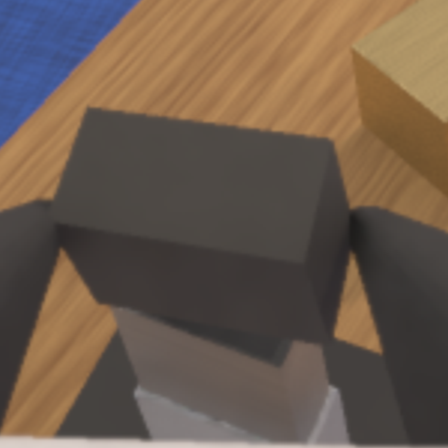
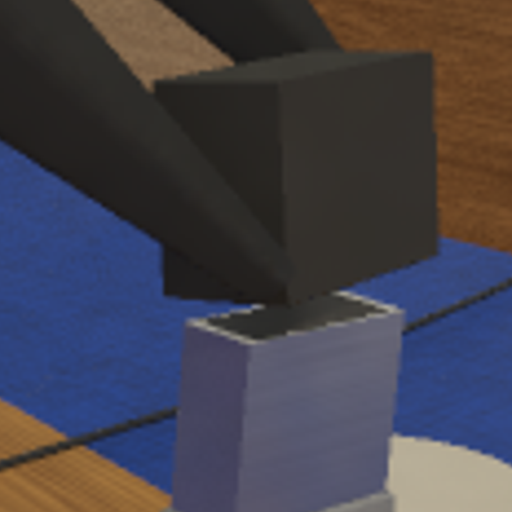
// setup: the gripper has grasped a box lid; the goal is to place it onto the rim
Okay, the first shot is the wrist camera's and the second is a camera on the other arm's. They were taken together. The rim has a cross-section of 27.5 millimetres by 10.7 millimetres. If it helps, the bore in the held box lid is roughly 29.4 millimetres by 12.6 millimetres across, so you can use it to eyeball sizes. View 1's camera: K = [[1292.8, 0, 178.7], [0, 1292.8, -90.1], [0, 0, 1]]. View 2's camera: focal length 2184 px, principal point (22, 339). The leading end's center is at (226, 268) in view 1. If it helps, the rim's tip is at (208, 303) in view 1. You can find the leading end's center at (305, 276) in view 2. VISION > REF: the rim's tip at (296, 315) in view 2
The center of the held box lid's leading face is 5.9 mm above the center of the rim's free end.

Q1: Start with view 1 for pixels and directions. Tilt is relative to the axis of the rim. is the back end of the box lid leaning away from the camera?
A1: no

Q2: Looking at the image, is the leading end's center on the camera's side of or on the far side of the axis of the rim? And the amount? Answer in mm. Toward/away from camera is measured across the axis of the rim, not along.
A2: Far side, 0.7 mm

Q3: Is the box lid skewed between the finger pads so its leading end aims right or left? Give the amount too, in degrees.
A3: Right, 12°

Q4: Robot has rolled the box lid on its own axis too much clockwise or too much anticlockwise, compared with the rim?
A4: anticlockwise

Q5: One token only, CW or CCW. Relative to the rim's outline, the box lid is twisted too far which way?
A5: CCW

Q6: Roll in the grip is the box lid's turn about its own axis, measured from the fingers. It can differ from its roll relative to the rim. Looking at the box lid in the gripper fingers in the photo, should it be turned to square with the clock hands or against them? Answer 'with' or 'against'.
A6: against

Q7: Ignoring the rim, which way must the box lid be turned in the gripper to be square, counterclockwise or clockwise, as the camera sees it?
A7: It must be turned counterclockwise in the gripper.

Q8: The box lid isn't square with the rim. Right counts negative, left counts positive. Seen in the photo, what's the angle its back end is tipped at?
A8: 4°

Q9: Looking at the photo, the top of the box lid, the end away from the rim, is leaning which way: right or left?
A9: left
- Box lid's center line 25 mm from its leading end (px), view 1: (188, 180)
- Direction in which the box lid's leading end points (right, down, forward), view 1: [0.22, 0.65, 0.73]
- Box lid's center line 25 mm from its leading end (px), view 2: (296, 65)
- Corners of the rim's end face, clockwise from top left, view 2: (184, 321), (339, 289), (404, 310), (249, 344)
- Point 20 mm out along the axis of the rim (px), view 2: (311, 153)
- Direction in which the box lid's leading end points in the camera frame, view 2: [0.07, 0.98, 0.20]
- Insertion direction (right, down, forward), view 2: [-0.05, 0.96, 0.29]
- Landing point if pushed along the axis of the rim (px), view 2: (301, 324)
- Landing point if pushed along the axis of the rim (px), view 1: (232, 291)
